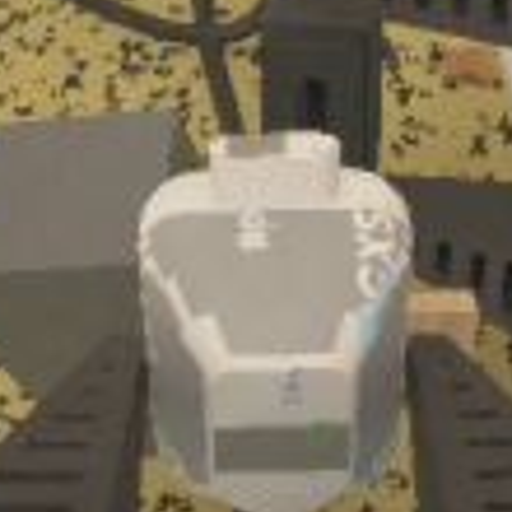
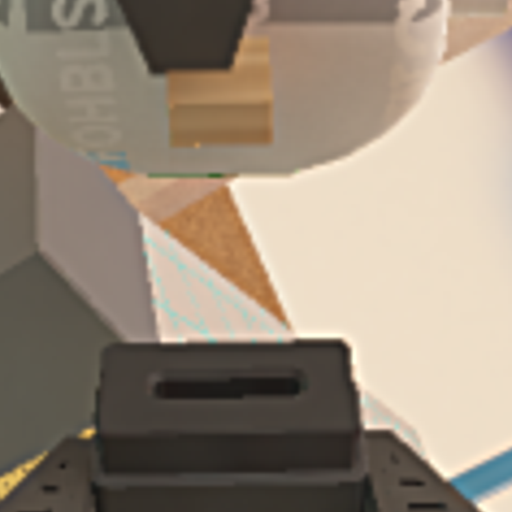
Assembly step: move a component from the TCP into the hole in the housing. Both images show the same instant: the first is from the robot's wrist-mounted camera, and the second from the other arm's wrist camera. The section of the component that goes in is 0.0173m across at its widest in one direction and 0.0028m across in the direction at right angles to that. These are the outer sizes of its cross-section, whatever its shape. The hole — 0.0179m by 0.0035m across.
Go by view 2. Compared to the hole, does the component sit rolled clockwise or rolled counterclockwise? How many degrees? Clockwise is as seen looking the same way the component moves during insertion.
0°
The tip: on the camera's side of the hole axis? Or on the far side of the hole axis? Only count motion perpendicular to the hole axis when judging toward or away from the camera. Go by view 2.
far side
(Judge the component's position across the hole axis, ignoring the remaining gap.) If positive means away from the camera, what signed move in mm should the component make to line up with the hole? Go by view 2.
-3.1 mm
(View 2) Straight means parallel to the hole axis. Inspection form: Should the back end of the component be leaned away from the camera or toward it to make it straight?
The back end should be leaned 9° away from the camera.
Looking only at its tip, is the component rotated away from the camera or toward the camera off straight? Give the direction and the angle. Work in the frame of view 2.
Away from the camera, 9°
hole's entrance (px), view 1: (313, 133)
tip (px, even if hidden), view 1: (270, 222)
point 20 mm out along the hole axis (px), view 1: (299, 195)
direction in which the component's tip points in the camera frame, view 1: [0.00, -0.61, 0.79]
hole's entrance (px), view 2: (227, 383)
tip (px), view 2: (221, 168)
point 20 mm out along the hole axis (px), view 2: (224, 247)
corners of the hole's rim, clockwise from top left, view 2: (153, 374), (300, 371), (302, 391), (152, 394)
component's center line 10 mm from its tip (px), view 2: (219, 94)
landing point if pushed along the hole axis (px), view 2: (226, 365)
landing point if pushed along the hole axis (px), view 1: (294, 132)
